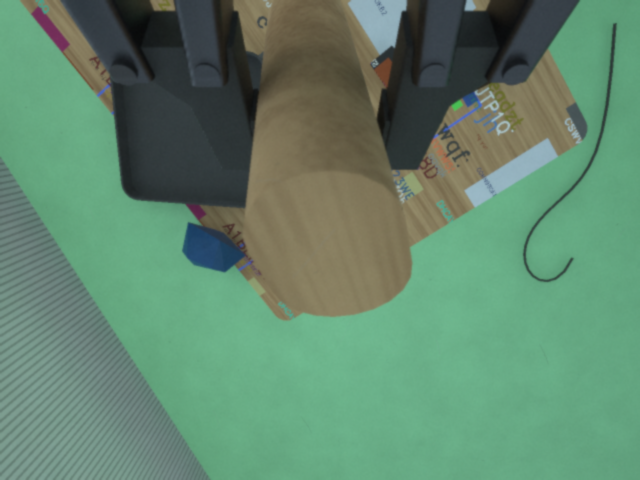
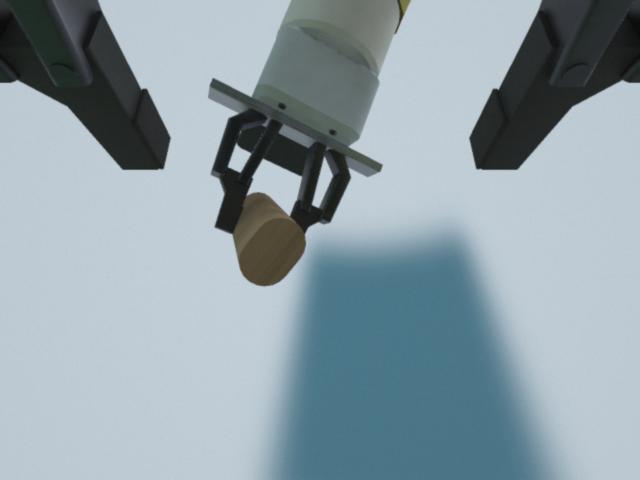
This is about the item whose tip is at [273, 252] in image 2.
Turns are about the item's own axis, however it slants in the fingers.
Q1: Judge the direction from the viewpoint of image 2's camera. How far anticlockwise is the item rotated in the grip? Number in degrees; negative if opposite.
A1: -15

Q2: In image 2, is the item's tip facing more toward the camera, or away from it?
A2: Toward

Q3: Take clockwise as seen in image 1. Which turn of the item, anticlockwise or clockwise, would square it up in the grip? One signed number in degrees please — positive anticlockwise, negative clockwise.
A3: -15

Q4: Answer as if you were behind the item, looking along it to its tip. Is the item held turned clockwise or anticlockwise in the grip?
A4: Anticlockwise

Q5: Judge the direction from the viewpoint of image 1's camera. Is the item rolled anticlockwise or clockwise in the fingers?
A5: Anticlockwise
